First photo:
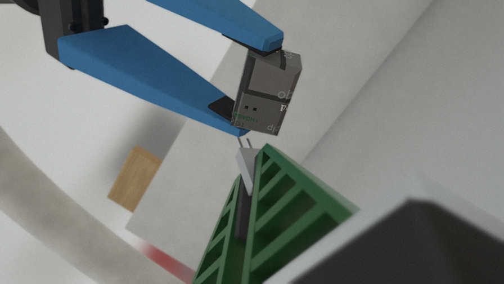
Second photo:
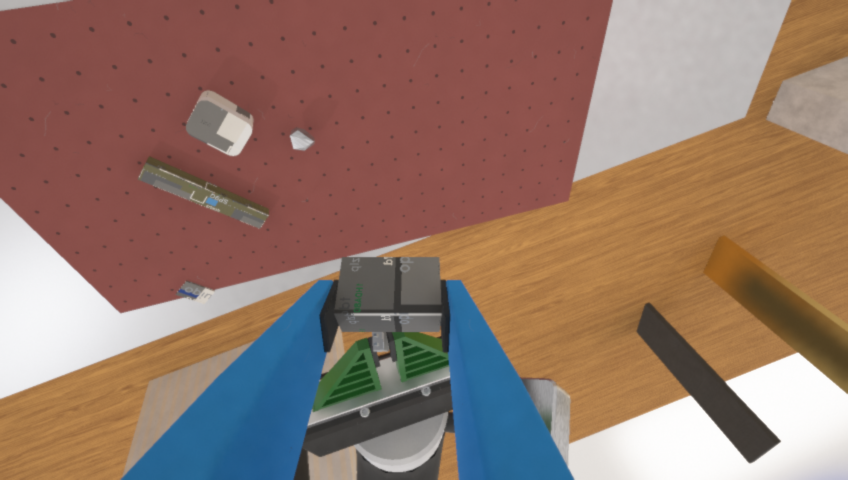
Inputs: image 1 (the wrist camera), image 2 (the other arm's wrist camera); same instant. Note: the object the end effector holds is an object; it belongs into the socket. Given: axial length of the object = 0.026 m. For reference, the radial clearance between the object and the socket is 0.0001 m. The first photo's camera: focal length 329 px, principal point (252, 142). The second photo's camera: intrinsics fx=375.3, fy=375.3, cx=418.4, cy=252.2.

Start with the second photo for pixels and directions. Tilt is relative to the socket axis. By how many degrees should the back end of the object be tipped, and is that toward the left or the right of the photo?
7°, toward the left.

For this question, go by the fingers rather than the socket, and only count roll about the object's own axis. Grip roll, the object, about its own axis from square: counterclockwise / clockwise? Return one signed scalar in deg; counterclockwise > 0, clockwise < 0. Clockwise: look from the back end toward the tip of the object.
13

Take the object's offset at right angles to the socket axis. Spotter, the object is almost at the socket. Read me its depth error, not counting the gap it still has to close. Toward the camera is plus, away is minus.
+0.7 mm

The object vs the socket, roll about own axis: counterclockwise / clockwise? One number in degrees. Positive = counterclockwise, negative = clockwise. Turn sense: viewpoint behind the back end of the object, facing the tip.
-5

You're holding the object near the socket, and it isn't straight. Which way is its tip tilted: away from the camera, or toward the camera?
toward

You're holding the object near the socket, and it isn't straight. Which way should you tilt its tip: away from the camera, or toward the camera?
away
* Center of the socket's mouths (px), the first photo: (250, 108)
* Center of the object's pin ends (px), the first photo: (242, 138)
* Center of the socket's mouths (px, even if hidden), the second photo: (379, 317)
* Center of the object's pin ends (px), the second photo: (375, 339)
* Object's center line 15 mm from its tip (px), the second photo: (380, 341)
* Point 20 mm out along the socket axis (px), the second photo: (383, 338)
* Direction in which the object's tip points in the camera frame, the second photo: [-0.03, -0.27, -0.96]
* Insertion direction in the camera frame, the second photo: [0.00, -0.57, -0.82]
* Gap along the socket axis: 16.8 mm
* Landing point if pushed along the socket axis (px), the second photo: (370, 321)
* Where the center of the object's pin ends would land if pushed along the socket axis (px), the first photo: (245, 113)
